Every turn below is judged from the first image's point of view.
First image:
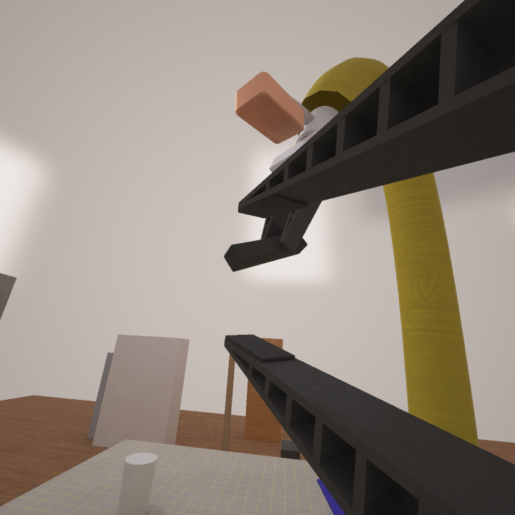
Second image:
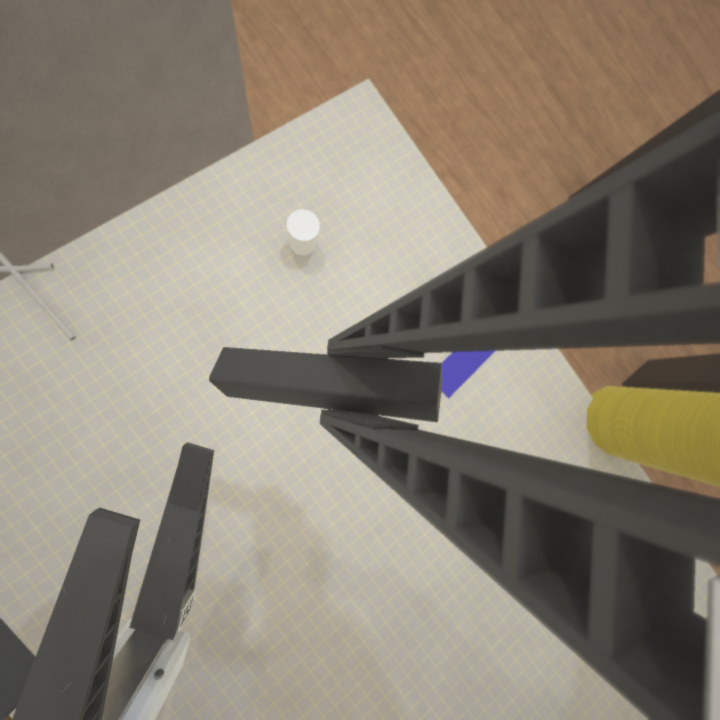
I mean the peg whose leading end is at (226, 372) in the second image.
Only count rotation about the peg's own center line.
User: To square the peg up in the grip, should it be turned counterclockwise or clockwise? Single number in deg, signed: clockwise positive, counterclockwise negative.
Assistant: 26.7
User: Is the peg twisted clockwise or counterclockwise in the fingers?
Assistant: Counterclockwise
